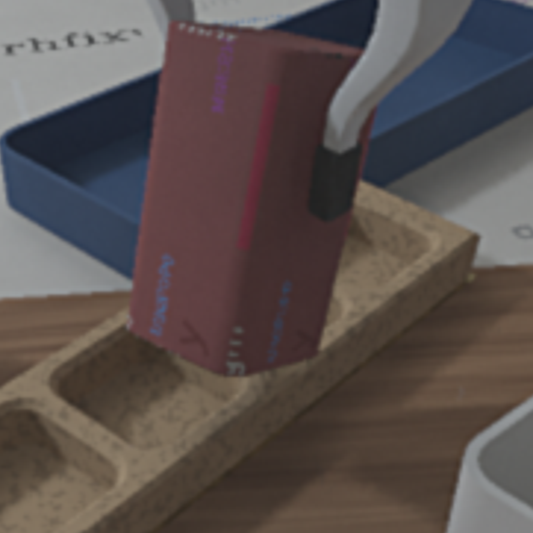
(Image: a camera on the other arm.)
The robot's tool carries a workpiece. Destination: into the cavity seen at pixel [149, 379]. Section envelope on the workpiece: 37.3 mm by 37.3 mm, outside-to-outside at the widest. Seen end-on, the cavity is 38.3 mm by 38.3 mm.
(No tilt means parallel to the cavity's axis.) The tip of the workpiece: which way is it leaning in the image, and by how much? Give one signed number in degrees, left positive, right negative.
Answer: 7°
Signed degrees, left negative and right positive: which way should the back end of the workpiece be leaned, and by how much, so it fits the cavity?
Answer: -7°
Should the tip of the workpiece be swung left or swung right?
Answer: It should be swung right.
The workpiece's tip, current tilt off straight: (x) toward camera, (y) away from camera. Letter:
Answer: x
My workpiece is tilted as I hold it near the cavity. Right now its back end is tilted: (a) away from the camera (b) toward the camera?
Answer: a
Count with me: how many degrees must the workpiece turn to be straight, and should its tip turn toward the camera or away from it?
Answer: 19 degrees, away from the camera.
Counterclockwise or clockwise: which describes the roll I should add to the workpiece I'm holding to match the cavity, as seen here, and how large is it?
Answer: Counterclockwise, 3°.
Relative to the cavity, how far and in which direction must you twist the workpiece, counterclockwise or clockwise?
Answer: Twist it 3° counterclockwise.
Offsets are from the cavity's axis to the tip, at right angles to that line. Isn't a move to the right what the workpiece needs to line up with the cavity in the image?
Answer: No
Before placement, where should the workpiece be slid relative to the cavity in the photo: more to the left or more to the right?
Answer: It should be slid more to the left.
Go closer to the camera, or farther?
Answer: Farther.
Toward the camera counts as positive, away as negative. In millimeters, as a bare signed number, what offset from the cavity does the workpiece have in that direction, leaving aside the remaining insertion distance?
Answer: 5.7
